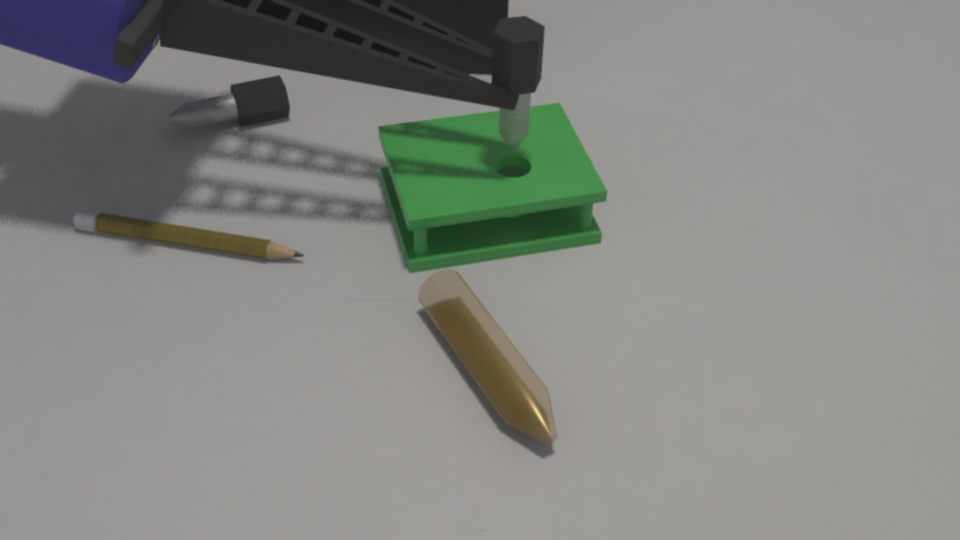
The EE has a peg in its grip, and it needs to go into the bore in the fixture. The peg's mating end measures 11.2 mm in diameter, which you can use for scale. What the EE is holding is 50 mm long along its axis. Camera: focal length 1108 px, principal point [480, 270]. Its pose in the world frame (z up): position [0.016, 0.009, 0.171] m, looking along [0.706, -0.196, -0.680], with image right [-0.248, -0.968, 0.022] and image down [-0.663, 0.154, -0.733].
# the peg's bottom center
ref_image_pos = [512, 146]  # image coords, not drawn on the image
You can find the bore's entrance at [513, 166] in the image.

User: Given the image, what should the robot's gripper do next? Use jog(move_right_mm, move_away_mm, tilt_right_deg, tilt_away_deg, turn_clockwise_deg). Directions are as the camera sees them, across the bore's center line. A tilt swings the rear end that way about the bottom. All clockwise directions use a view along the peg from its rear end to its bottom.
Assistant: jog(0.4, 1.0, 0, 0, 0)
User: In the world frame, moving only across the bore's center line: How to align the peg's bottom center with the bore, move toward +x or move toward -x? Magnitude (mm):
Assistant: 0.8 mm +x
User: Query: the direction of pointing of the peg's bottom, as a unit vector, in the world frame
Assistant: [0.00, 0.00, -1.00]
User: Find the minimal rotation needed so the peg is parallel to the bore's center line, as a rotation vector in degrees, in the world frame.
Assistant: [0, 0, 0]
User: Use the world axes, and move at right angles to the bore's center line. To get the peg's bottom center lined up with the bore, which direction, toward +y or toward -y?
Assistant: -y
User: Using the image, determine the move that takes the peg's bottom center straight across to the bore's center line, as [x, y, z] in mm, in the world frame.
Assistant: [0.8, -0.7, 0.0]
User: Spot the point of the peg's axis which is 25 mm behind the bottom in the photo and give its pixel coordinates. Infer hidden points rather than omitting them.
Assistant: [515, 90]
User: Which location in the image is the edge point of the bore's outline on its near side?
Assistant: [512, 177]
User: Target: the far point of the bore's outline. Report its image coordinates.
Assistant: [513, 155]
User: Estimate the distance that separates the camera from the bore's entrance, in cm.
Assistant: 42.8 cm
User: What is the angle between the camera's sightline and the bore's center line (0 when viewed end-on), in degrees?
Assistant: 53
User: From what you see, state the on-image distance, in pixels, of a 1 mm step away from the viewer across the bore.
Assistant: 1.6
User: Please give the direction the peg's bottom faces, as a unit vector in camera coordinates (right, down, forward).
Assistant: [-0.02, 0.73, 0.68]
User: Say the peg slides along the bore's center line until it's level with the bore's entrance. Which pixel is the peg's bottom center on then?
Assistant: [511, 167]
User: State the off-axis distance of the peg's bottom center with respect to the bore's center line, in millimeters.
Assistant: 1.1
